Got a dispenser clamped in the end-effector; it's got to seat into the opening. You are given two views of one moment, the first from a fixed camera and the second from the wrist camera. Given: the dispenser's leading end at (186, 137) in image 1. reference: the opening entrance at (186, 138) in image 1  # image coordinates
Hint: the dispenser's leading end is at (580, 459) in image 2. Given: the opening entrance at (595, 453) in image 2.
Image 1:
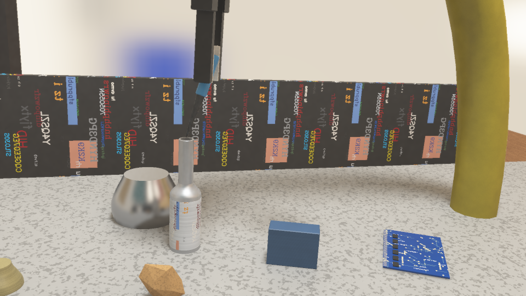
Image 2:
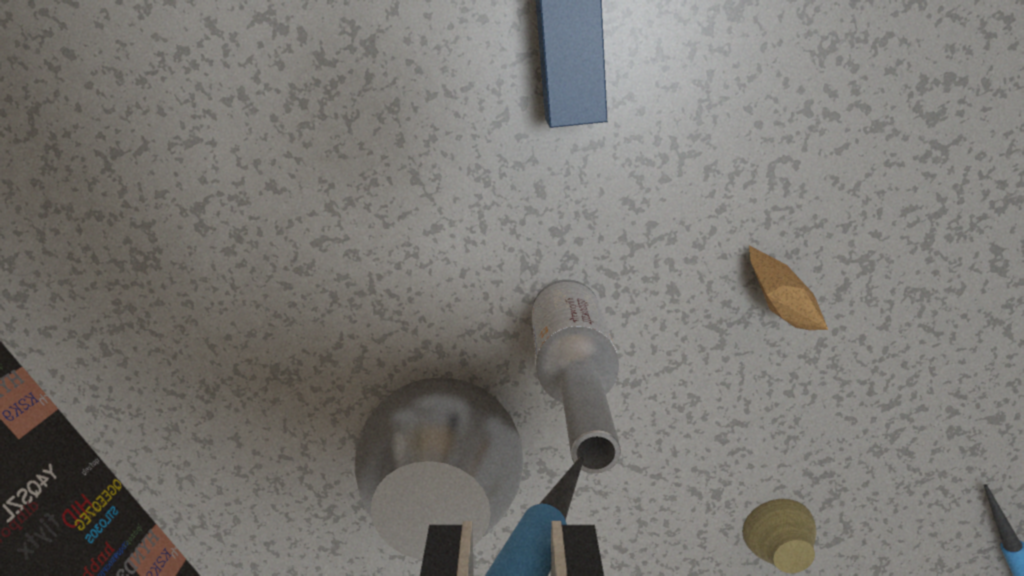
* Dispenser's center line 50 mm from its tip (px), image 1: (202, 90)
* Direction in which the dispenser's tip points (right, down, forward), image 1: [-0.33, 0.95, 0.00]
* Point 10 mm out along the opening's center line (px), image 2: (600, 472)
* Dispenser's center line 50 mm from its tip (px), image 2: (540, 534)
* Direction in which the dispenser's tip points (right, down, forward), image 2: [0.29, -0.10, 0.95]
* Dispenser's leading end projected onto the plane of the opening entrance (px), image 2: (580, 458)
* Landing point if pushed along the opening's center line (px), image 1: (186, 137)
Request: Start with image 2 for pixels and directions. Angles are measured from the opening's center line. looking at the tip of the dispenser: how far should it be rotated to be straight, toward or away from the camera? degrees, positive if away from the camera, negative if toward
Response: -16°
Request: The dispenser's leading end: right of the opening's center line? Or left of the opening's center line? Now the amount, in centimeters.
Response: Left, 0.5 cm
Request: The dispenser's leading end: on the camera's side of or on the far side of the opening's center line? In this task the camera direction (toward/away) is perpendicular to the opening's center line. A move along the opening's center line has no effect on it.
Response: Far side
